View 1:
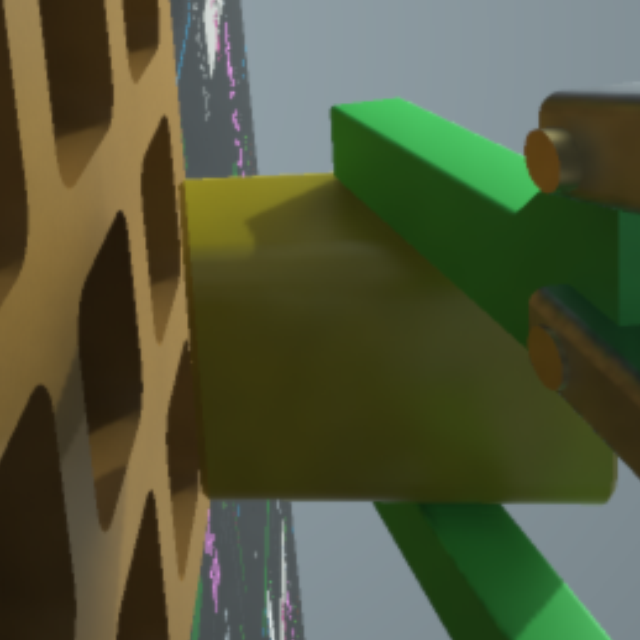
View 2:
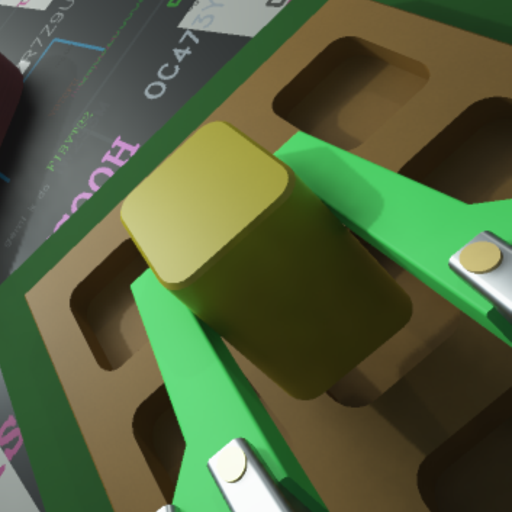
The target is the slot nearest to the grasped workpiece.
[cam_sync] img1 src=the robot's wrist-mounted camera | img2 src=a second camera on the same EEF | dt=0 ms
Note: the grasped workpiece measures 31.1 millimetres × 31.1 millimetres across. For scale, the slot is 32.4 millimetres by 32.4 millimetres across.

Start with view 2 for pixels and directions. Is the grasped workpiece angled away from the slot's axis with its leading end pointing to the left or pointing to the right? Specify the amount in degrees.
right, 2 degrees

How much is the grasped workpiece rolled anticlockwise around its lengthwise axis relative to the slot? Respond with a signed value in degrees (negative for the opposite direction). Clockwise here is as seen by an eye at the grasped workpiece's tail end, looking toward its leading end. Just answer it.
-1

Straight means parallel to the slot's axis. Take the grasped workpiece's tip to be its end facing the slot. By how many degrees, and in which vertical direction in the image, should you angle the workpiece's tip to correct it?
8° up

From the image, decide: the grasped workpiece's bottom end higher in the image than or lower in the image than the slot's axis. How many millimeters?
lower, 2 mm
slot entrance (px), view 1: [114, 360]
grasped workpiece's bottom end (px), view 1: [188, 327]
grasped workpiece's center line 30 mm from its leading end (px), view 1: [446, 322]
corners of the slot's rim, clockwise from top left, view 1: [124, 196], [145, 401], [102, 556], [73, 304]
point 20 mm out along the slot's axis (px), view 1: [274, 369]
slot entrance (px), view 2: [348, 309]
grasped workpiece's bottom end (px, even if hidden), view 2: [312, 308]
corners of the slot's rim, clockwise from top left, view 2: [249, 305], [346, 216], [475, 314], [350, 420]
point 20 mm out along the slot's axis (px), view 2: [308, 270]
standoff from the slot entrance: 10 mm
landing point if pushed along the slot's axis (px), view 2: [332, 327]
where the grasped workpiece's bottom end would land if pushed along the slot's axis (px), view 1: [109, 324]

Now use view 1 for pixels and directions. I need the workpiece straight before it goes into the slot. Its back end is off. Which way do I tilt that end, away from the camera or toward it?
Toward the camera.

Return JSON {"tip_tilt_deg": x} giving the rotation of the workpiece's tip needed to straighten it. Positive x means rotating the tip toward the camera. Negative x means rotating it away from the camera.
{"tip_tilt_deg": -8}

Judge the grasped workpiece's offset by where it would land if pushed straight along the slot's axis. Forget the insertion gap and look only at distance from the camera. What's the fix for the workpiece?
Move it away from the camera.

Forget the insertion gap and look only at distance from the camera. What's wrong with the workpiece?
Too close to the camera.
